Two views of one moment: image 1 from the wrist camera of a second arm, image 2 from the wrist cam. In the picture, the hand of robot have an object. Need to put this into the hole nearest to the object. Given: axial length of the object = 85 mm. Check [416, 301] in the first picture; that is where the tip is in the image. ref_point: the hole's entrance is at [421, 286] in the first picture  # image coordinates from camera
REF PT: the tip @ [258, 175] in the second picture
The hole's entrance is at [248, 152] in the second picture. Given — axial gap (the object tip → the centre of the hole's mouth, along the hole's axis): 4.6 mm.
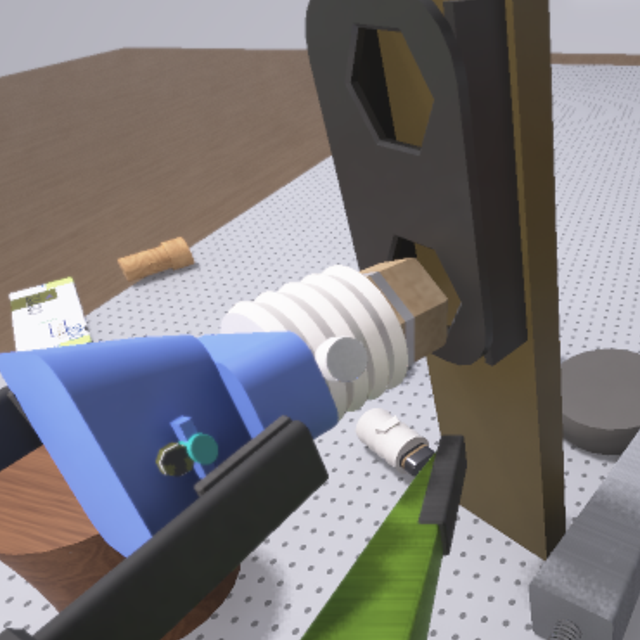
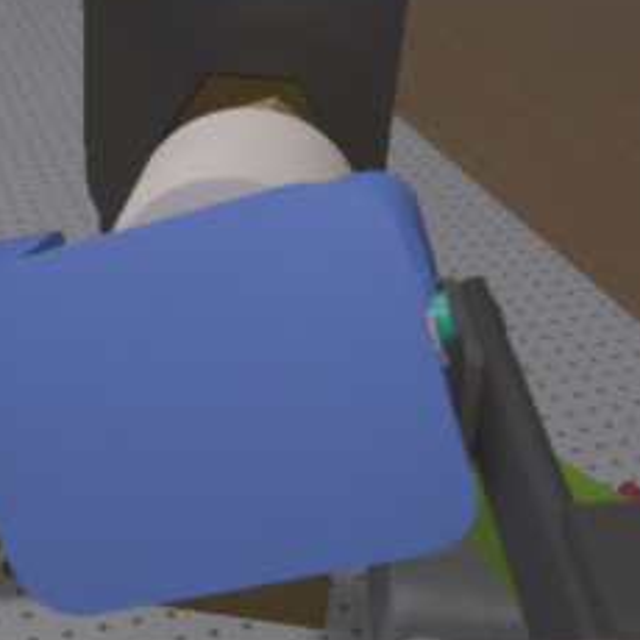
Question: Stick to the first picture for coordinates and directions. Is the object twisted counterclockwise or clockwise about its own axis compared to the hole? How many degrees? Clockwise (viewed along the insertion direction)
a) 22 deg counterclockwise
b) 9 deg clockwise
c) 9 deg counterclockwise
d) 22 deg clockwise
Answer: a
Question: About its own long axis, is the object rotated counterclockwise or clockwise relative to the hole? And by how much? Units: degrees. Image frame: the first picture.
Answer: 22 deg counterclockwise
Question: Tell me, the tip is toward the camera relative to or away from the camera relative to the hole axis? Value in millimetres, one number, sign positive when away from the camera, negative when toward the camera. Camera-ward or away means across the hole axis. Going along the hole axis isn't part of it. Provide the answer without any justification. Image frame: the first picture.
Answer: -0.8
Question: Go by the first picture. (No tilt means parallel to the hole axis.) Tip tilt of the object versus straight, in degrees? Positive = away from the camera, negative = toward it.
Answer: +3°
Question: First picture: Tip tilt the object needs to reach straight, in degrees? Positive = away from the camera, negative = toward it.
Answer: -3°
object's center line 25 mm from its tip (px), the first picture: [343, 337]
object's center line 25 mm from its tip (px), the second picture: [243, 228]
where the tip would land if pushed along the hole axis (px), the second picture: [261, 164]
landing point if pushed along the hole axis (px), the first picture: [428, 295]
